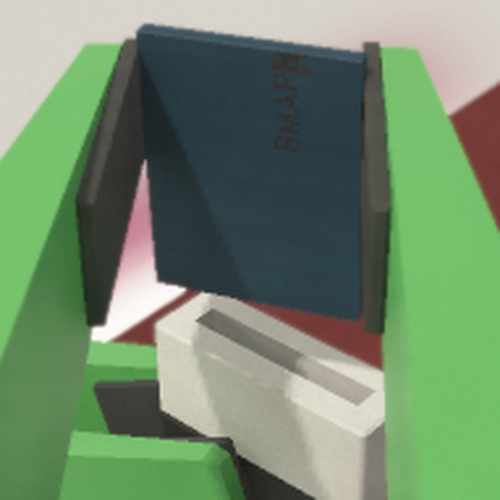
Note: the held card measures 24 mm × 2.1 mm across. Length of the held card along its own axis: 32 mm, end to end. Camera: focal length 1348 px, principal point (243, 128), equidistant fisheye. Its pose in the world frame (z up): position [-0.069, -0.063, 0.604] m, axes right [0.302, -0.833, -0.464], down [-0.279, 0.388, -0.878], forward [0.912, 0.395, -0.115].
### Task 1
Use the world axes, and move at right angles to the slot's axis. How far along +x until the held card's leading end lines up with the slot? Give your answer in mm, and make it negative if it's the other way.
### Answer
5
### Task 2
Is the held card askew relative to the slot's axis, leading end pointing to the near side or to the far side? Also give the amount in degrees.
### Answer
far side, 1.2°
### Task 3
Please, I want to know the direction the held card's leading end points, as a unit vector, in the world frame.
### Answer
[0.22, 0.50, -0.83]
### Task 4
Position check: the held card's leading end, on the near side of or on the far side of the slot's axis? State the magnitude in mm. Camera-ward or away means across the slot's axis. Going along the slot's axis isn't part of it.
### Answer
near side, 4 mm
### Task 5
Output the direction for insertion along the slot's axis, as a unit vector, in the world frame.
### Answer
[0.20, 0.52, -0.83]
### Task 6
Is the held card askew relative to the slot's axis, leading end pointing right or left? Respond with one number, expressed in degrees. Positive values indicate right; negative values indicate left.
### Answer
0.9
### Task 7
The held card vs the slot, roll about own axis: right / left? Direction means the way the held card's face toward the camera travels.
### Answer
right
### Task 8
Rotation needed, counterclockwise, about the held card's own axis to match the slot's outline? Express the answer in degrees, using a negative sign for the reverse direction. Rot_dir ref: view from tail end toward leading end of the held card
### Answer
-20.8
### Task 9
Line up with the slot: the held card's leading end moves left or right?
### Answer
right
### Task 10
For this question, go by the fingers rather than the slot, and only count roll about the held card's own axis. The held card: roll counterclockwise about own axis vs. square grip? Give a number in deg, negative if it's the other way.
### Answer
-17.3
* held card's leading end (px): (258, 298)
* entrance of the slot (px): (282, 355)
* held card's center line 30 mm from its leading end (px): (249, 58)
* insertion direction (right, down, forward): [0.02, 0.88, 0.48]
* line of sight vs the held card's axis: 52.9°
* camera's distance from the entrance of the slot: 16.1 cm
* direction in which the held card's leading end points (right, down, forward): [0.03, 0.87, 0.50]
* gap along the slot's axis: 11 mm
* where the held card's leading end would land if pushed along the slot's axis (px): (259, 377)
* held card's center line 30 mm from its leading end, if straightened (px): (254, 55)
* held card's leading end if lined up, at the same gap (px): (281, 276)
